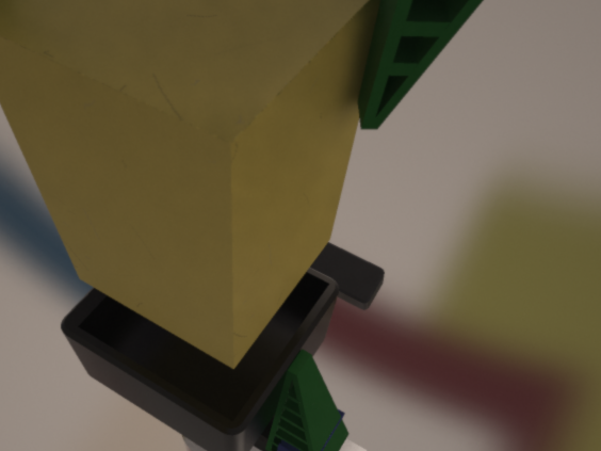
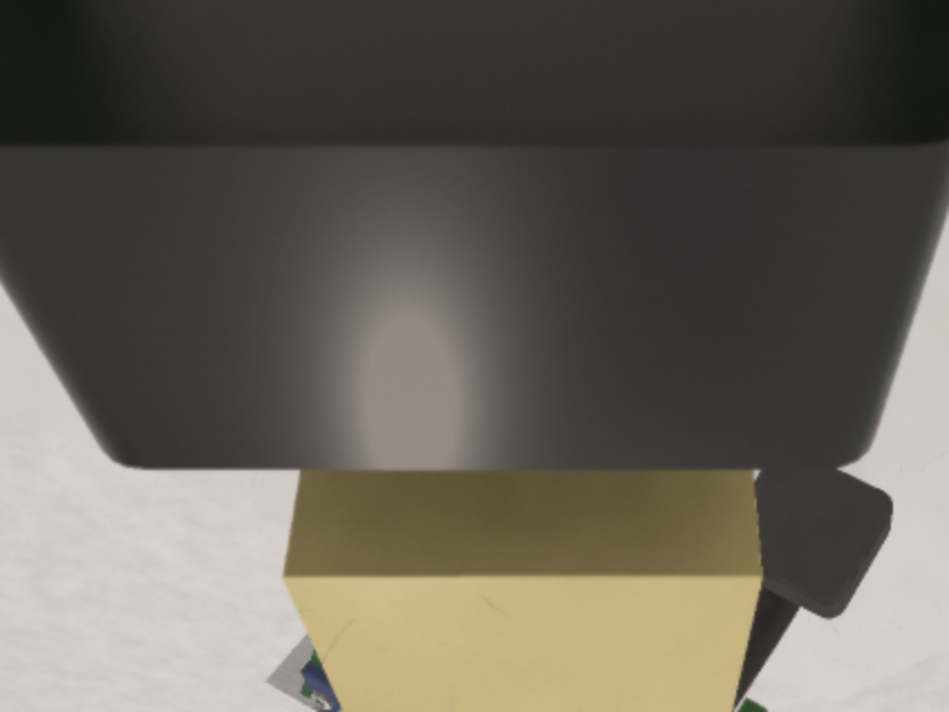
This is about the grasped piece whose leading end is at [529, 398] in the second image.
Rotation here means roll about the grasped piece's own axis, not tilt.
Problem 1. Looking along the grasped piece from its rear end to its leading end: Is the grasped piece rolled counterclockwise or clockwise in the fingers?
Clockwise
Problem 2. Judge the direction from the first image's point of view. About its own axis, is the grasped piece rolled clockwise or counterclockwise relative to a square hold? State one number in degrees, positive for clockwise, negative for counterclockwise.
32
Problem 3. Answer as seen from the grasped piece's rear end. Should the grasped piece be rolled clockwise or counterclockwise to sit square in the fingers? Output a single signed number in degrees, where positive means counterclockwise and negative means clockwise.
32
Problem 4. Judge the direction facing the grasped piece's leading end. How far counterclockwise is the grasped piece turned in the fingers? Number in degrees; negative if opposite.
32
